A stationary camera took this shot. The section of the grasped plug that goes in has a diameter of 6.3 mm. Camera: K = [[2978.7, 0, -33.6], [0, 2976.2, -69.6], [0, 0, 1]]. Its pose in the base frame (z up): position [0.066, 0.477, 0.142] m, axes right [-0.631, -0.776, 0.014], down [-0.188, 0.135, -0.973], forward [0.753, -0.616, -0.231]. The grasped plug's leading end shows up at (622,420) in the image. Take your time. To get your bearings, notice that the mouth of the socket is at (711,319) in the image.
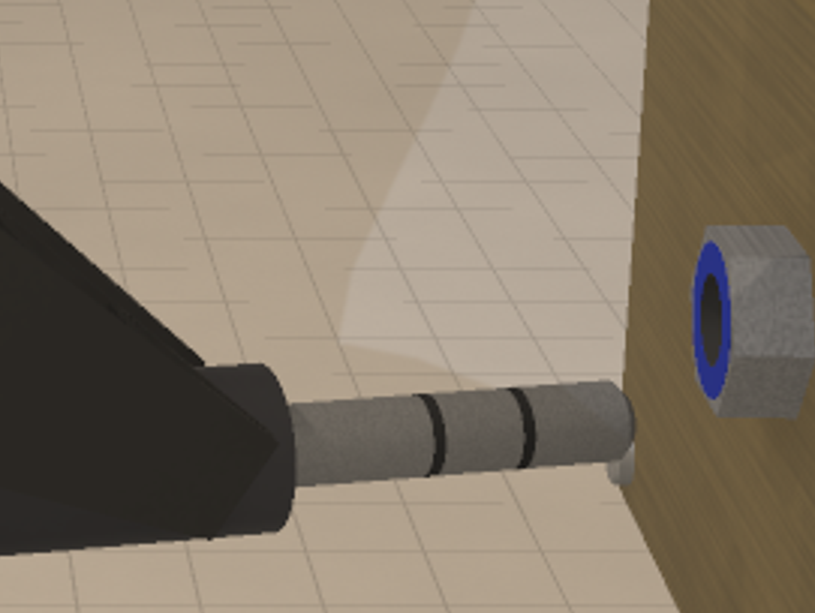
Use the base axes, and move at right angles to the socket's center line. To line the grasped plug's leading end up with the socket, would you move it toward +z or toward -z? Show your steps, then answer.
Move toward the bottom of the picture ≈ -7.7 mm, along [-0.28, 0.24, -0.93]
Move further from the camera ≈ -13.6 mm, along [0.71, -0.60, -0.37]
z: -7.7 × -0.93 + -13.6 × -0.37 = 12.2 mm
So: +z

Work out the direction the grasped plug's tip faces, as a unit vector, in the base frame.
[-0.40, -0.92, -0.02]

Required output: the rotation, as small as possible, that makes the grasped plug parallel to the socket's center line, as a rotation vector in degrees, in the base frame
[-1, 1, -16]

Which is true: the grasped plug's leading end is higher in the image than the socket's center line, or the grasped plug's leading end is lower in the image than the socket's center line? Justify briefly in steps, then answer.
Tip at (622,420), socket at (711,319)
Gap along the axis ≈ 3.9 mm
Pushed straight in, it lands at (671,420)
Its miss has a component of 101.7 px toward the bottom of the picture
Scale that way ≈ 13.18 px/mm
Offset = 101.7 / 13.18 = 7.7 mm
So: lower

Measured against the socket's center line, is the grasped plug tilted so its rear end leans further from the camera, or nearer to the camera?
nearer

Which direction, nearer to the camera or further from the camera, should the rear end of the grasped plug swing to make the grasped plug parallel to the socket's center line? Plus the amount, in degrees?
further, 16°

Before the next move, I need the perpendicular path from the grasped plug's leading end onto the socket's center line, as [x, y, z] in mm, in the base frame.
[-7.5, 6.3, 12.2]

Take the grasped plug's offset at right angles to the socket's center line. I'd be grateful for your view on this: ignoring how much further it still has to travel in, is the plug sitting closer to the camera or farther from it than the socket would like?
farther

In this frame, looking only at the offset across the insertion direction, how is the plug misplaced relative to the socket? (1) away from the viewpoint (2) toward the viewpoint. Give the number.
1
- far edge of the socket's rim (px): (700,320)
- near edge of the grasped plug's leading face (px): (635,420)
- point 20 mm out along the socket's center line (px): (442,315)
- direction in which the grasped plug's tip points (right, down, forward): [0.96, -0.03, 0.27]
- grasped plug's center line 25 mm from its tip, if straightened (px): (304,414)
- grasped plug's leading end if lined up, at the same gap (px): (659,319)
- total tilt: 16°
